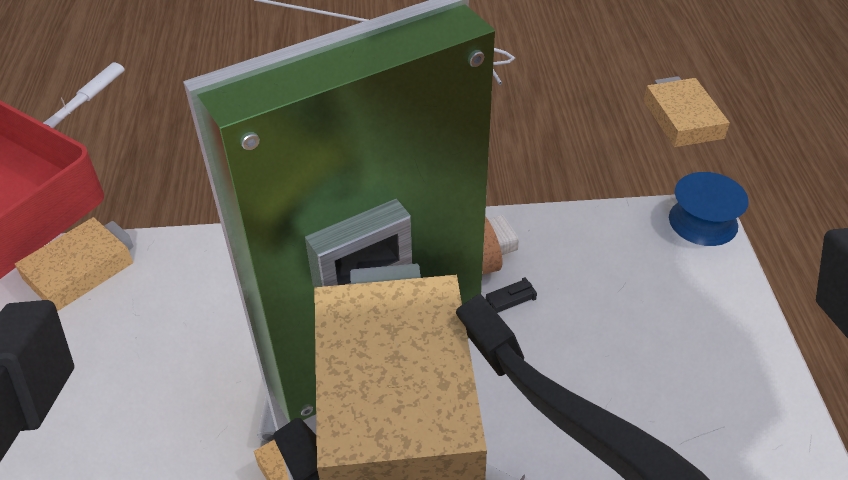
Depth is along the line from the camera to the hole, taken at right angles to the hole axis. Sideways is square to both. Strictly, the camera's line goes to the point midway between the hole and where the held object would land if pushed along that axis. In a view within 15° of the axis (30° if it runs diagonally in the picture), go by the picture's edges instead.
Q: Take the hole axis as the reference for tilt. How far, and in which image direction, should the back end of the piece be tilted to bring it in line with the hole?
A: 23° to the right
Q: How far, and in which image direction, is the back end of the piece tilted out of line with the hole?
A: 23° to the left
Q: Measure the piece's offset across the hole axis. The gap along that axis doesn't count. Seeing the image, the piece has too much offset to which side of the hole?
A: The right
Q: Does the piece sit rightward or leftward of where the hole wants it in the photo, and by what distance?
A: Rightward, 1 mm
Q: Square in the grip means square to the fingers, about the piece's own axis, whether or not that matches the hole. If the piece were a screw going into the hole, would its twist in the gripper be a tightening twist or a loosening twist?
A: It would be a tightening twist of 18 degrees.
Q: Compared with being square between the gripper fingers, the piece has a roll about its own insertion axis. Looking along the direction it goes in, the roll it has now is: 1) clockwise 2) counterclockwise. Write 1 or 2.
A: 1
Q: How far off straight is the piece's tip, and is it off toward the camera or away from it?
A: 10°, away from the camera
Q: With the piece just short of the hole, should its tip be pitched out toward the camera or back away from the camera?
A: Out toward the camera
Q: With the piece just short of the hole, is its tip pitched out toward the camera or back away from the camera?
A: Back away from the camera
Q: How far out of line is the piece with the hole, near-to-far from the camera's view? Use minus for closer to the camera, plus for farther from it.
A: +2 mm
